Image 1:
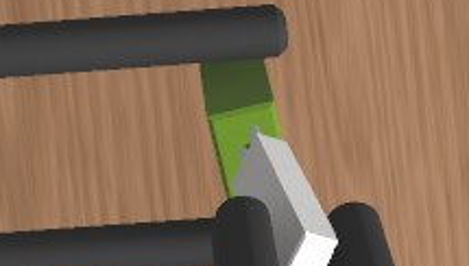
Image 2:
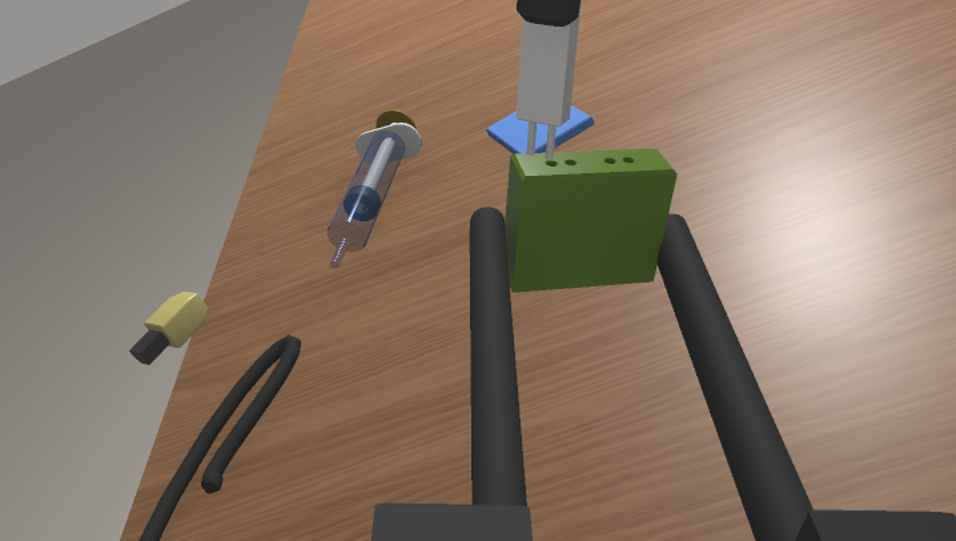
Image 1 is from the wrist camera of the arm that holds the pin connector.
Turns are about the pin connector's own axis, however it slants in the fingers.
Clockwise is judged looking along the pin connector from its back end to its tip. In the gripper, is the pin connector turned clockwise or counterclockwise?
clockwise
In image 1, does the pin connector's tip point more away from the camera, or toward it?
away
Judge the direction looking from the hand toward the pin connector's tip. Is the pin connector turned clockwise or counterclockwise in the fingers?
clockwise
